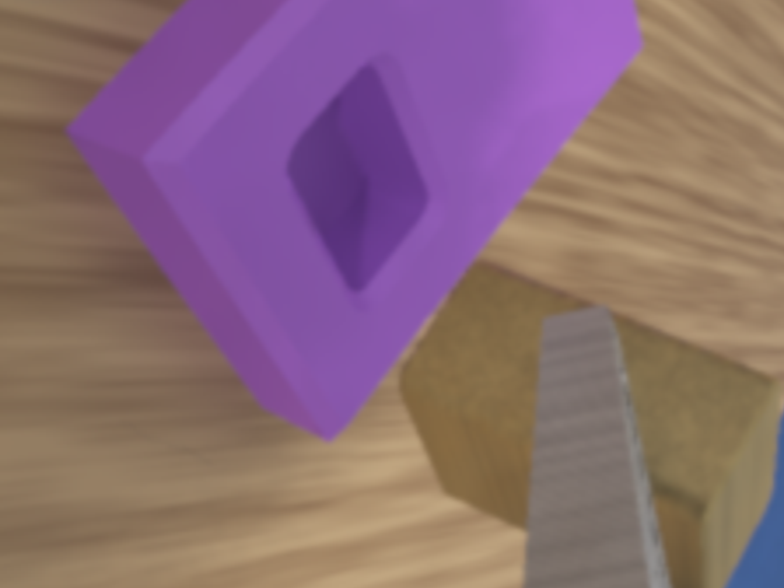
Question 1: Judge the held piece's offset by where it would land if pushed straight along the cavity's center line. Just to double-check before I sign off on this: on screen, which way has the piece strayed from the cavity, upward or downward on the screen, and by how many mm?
Downward, 13.7 mm
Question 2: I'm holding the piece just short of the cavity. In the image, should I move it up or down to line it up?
up
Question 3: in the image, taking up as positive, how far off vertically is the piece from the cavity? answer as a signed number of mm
-13.7 mm
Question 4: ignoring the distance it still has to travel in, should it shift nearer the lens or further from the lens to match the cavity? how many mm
further from the lens, 7.7 mm
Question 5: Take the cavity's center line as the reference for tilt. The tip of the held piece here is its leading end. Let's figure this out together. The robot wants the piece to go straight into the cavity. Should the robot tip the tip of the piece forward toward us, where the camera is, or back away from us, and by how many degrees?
Back away from us, 6 degrees.
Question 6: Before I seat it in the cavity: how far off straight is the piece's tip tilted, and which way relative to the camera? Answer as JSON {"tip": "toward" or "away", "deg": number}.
{"tip": "toward", "deg": 6}
